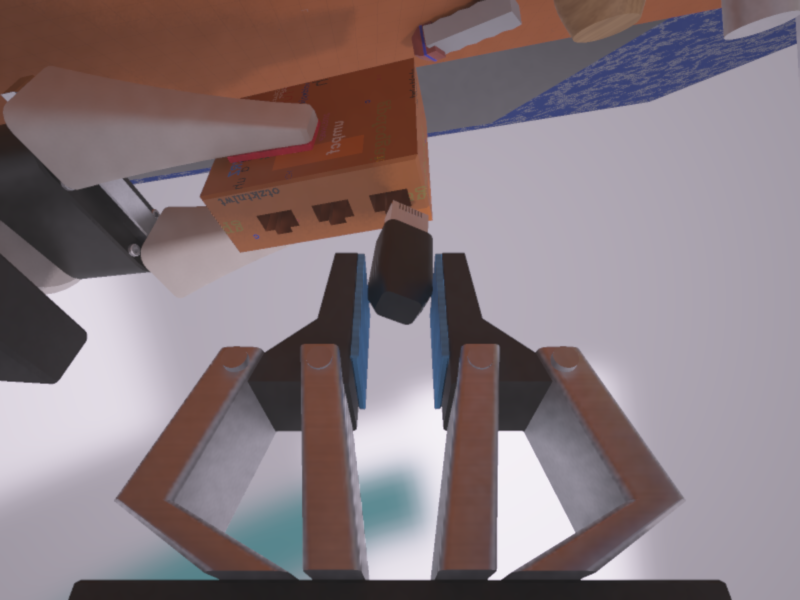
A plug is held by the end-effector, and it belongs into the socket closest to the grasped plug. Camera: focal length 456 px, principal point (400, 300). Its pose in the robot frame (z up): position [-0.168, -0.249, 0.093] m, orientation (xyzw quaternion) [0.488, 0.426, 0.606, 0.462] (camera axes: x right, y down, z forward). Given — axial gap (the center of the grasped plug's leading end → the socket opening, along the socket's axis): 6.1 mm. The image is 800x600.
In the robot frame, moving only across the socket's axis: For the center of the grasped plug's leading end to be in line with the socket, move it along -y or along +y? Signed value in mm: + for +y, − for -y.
-4.8

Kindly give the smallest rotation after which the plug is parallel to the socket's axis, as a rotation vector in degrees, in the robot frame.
[-4, 14, 1]

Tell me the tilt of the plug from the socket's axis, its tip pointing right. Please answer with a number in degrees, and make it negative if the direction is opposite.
+3

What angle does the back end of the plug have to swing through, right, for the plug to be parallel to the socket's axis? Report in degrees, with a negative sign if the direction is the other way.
+3

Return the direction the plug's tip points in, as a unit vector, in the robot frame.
[0.86, 0.23, -0.45]

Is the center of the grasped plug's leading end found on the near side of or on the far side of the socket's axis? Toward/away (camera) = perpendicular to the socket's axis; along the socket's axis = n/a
Far side

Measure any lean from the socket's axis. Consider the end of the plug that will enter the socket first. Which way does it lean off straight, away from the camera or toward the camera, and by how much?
Away from the camera, 14°

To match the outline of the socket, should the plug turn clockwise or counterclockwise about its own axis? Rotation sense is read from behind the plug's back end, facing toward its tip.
Counterclockwise

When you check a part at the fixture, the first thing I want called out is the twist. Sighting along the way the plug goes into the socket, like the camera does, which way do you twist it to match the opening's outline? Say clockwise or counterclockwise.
counterclockwise
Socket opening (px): (390, 200)
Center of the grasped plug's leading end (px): (406, 216)
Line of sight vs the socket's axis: 40°
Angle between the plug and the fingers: 15°
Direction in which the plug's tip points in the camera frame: [0.05, -0.61, 0.79]
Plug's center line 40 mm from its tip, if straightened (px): (407, 324)
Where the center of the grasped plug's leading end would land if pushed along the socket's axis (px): (406, 203)
